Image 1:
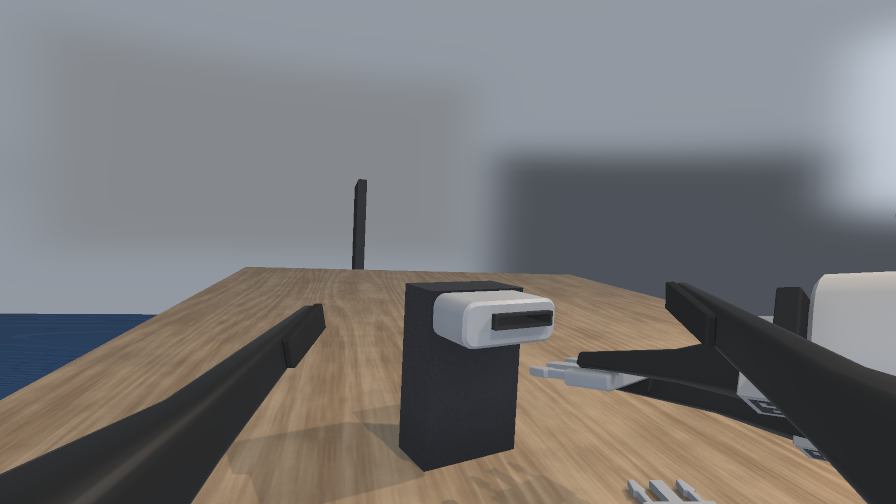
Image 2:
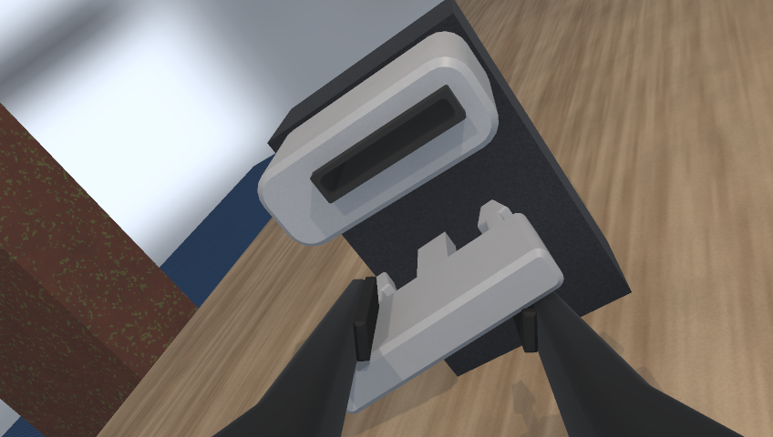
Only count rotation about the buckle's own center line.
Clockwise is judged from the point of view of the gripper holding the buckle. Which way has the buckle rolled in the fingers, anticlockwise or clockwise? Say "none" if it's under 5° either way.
anticlockwise
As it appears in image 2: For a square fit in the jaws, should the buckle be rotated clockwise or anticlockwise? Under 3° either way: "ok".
clockwise
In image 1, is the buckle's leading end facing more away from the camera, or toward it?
away
